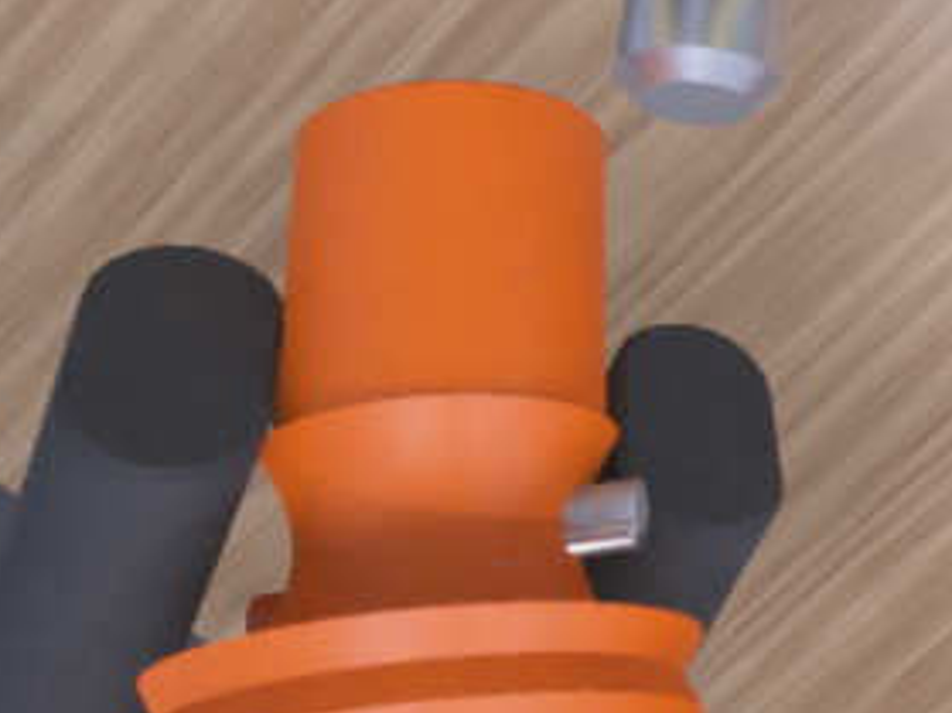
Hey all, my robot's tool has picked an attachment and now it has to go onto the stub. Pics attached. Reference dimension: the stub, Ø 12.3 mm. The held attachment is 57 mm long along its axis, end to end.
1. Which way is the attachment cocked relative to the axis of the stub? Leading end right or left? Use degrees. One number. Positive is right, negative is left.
-8
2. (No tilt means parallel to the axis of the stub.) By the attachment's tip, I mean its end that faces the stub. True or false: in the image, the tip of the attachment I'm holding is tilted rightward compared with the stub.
False
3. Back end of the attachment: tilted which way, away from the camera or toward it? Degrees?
Toward the camera, 4°
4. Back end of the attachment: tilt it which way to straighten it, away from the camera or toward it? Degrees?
Away from the camera, 4°
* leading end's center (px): [454, 140]
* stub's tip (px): [696, 104]
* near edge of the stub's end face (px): [702, 81]
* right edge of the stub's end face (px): [755, 111]
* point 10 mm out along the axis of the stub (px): [678, 234]
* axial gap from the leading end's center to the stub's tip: 4.0 mm
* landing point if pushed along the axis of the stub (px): [464, 89]
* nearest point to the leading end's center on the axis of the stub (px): [689, 155]
